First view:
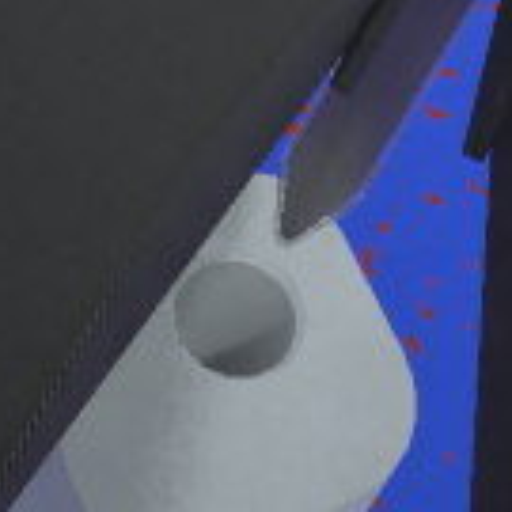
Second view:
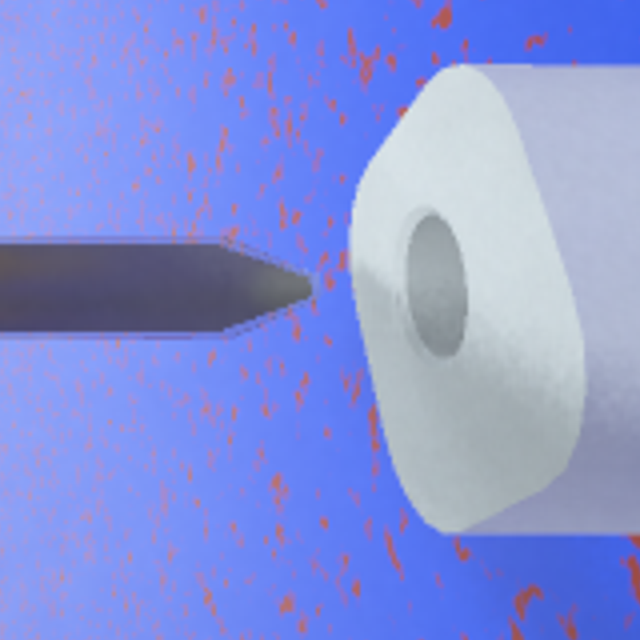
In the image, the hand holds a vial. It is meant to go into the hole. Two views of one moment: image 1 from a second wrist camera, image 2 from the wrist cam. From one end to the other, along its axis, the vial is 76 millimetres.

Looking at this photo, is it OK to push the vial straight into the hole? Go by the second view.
Yes. It's lined up and straight, so guide it straight in.

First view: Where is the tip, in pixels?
(284, 238)

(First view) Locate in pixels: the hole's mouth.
(239, 310)

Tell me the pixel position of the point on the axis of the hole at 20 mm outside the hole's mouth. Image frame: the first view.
(333, 157)

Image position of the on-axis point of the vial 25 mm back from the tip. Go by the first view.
(404, 38)

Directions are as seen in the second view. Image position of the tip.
(316, 287)

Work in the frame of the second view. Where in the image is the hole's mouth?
(428, 285)

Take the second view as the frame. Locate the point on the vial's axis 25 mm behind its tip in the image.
(32, 287)

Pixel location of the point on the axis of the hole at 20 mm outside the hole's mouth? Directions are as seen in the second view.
(203, 284)

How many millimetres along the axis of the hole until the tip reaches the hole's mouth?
10.1 mm

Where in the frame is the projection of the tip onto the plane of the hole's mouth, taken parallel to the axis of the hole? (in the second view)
(430, 287)

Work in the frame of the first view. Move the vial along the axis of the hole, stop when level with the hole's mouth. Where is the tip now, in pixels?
(238, 315)
